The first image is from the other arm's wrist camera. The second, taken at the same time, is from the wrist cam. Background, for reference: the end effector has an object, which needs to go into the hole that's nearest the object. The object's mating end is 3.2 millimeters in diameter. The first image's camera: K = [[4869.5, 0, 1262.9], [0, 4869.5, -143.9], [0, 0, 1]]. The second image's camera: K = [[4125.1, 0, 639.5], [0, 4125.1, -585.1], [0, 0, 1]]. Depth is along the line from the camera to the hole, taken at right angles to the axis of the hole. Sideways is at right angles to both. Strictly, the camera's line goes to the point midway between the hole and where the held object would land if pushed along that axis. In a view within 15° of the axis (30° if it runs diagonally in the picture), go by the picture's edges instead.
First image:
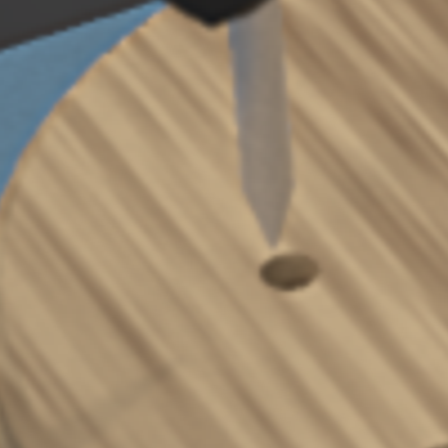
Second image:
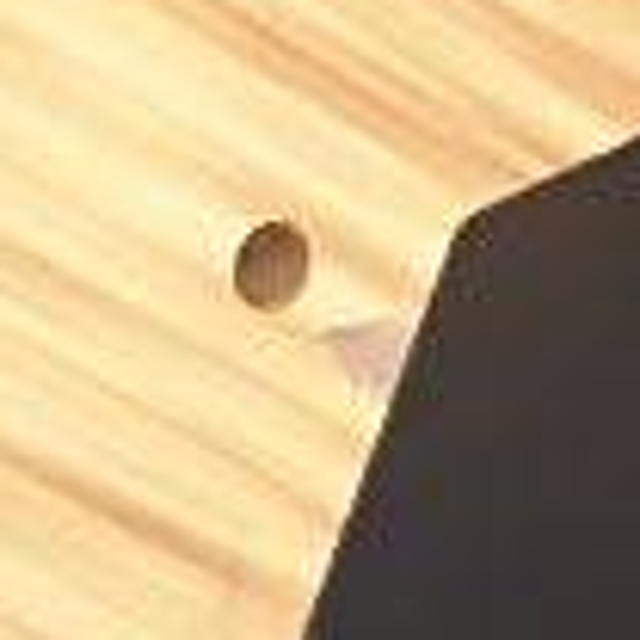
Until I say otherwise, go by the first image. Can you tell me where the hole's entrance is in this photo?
[289, 271]
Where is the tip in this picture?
[273, 246]
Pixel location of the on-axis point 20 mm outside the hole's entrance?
[283, 16]
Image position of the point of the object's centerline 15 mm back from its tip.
[257, 52]
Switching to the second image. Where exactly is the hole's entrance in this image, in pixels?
[272, 267]
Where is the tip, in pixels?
[325, 334]
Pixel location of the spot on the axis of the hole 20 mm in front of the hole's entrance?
[551, 344]
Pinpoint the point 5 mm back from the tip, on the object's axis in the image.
[387, 356]
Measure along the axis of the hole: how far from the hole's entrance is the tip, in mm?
4 mm
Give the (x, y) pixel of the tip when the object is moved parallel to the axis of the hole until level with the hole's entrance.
[278, 320]
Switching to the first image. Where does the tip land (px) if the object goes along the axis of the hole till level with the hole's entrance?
[274, 292]
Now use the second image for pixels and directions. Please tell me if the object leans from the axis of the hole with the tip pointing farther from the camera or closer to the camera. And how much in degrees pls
Farther, 2 degrees
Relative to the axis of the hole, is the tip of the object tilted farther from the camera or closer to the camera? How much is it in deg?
Farther, 2 degrees
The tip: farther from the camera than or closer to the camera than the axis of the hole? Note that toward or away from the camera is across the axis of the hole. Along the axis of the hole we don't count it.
Farther
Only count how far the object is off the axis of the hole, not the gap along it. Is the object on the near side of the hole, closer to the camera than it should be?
No
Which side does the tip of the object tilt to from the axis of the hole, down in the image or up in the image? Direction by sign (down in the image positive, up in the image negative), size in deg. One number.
-1
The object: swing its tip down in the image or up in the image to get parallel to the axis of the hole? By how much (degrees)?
Down, 1 degree
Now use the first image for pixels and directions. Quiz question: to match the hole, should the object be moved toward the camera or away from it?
Away from it
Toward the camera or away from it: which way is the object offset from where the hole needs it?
Toward
